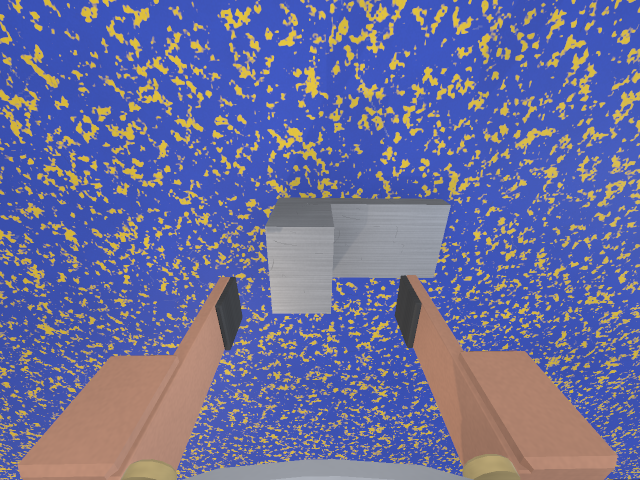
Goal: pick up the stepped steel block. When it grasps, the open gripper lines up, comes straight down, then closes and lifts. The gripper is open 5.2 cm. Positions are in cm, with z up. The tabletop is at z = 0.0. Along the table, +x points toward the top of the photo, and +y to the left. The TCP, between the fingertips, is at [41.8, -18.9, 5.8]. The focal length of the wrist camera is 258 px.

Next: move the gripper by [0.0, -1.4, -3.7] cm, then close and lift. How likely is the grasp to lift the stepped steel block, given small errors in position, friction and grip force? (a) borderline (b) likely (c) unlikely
c

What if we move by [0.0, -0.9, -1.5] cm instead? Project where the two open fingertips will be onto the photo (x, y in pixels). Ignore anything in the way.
[272, 272] and [408, 270]

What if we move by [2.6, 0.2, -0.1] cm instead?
[222, 222] and [403, 221]

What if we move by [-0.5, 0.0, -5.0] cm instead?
[267, 244] and [368, 243]

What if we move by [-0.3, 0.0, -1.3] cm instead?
[249, 282] and [386, 281]

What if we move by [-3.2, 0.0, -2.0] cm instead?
[261, 326] and [375, 325]

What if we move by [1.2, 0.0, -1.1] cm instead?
[243, 248] and [393, 247]
